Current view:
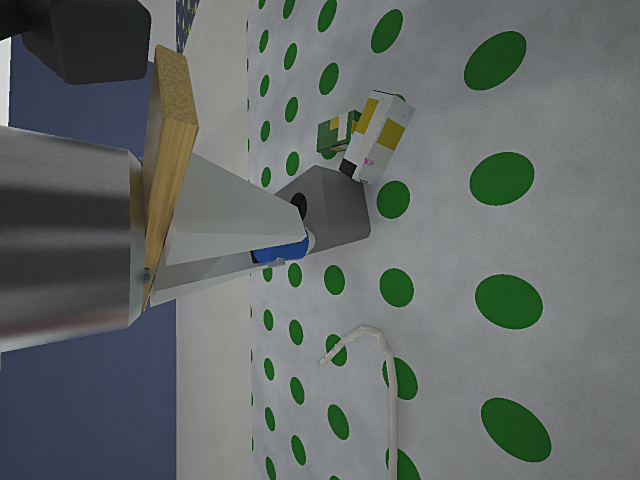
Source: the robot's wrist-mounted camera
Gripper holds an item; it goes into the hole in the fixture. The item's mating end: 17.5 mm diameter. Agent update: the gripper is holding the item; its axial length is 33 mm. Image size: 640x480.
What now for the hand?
Move the item 20.1 mm up in the image and 16.7 mm away from the camera. Then guide it straight in.
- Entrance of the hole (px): (297, 208)
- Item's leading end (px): (309, 240)
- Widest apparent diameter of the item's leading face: 17 px
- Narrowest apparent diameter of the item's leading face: 11 px
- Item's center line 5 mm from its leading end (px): (303, 240)
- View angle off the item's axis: 51.0°
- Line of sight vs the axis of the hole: 55.1°
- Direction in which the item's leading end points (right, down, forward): [0.75, -0.02, 0.66]
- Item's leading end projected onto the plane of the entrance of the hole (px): (311, 240)
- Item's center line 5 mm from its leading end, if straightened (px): (303, 240)
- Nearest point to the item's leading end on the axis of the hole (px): (296, 208)
